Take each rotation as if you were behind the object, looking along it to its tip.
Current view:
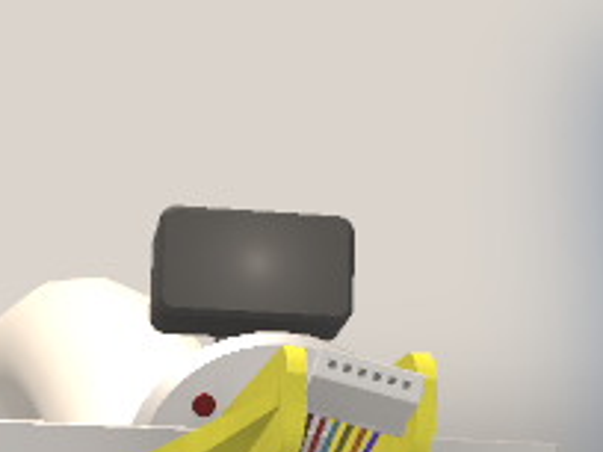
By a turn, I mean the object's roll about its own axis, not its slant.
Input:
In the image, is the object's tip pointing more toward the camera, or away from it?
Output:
toward
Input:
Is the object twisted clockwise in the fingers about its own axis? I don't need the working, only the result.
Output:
no
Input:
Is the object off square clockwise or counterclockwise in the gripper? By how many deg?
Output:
counterclockwise, 14 deg
